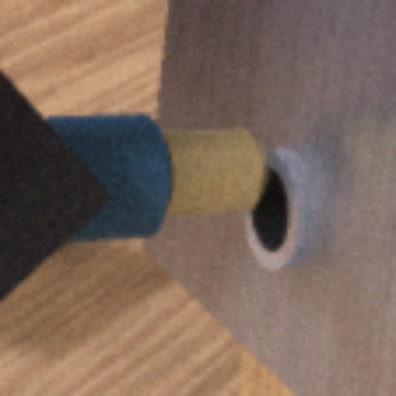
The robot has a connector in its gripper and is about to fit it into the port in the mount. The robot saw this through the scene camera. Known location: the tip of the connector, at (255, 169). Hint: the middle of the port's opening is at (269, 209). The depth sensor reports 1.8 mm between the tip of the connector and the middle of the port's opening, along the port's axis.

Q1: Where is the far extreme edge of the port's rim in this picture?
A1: (250, 210)
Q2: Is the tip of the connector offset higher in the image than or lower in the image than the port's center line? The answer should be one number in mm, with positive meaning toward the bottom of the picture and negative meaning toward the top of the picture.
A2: -4.7
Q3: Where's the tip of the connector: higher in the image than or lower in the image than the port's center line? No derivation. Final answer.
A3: Higher
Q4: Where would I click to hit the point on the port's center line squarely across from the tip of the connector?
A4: (256, 210)
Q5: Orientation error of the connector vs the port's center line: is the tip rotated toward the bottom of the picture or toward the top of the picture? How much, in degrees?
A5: 1° down
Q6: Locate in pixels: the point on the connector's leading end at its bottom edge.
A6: (256, 198)
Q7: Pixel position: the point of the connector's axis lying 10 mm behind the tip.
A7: (176, 173)
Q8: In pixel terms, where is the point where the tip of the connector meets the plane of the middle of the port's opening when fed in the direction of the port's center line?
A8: (268, 168)
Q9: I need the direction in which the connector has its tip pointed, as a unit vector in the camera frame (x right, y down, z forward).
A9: [0.87, 0.01, 0.50]
